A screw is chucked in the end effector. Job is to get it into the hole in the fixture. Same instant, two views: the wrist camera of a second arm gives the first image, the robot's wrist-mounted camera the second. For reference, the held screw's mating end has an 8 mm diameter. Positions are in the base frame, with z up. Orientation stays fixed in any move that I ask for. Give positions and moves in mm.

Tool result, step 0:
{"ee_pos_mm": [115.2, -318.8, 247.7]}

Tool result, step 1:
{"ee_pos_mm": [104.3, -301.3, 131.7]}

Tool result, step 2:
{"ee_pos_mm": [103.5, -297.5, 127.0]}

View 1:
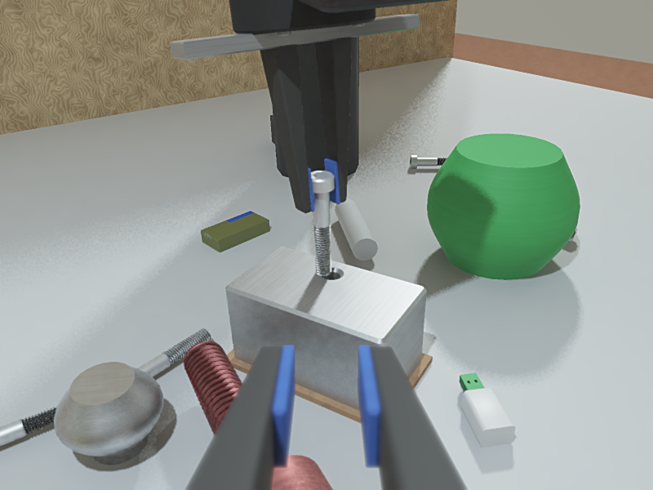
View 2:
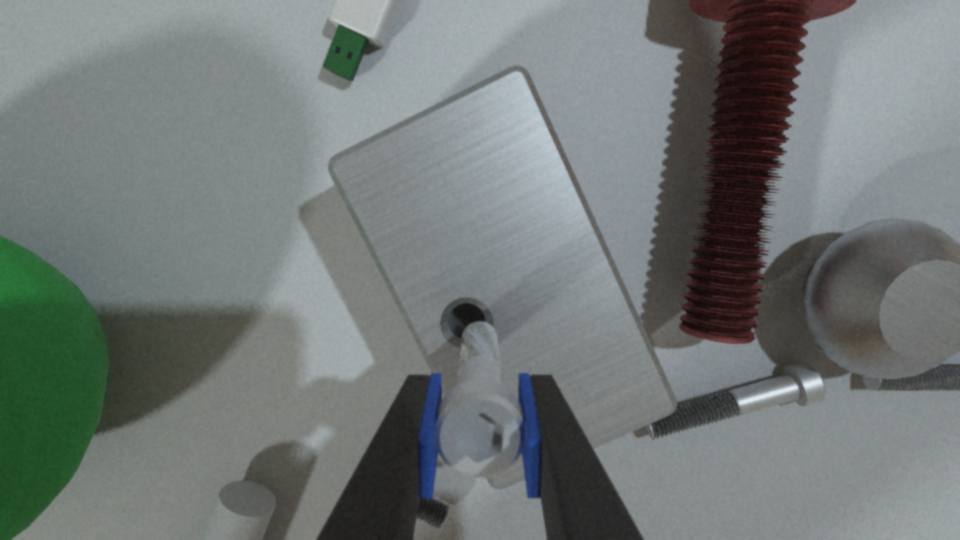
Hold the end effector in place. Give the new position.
[103.5, -297.5, 127.0]
